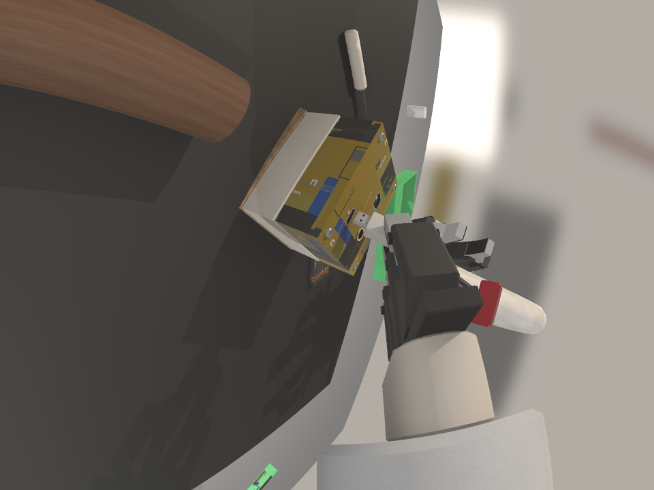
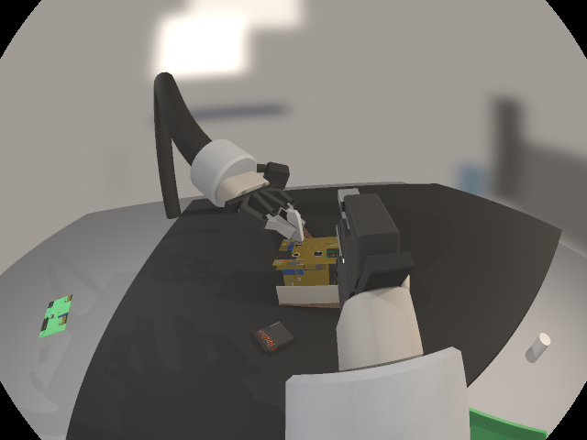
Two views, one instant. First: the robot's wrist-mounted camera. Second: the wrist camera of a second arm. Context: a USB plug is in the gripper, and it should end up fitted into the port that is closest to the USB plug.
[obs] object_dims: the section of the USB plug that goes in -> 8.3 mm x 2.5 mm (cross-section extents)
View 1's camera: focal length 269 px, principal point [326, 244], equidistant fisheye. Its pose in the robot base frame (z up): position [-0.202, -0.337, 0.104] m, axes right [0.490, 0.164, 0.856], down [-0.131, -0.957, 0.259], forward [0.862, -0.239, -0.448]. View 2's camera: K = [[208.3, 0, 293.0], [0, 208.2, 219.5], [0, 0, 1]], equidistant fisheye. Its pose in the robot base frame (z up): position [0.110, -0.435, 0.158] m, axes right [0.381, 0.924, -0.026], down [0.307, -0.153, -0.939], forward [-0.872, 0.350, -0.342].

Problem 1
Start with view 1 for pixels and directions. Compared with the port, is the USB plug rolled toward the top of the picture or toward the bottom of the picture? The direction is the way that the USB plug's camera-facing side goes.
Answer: up
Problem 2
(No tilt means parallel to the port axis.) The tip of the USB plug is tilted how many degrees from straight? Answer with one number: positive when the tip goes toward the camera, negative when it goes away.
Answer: +19°
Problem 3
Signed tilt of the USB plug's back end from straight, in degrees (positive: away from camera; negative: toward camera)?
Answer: +19°
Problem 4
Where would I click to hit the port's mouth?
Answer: [350, 216]
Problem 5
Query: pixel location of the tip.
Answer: [355, 216]
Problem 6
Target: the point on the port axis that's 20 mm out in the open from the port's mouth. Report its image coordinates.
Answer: [387, 229]
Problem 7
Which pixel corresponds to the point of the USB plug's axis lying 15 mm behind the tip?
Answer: [383, 230]
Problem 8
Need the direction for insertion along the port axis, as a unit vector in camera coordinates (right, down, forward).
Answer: [-0.82, -0.34, 0.47]
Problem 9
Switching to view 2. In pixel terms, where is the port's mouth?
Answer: [298, 245]
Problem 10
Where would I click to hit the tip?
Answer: [298, 243]
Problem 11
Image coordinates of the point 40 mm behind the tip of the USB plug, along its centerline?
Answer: [293, 215]
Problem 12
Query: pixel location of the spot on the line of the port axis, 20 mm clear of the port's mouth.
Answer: [296, 228]
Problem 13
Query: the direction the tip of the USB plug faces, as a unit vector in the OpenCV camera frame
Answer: [0.15, 0.76, 0.63]
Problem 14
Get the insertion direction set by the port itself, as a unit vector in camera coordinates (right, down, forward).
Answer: [0.12, 0.94, 0.33]
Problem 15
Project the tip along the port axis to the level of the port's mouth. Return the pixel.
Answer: [299, 245]
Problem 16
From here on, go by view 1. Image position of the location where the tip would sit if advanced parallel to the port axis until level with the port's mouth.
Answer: [351, 215]
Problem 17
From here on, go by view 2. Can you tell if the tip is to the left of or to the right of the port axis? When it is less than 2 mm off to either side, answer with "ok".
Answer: ok
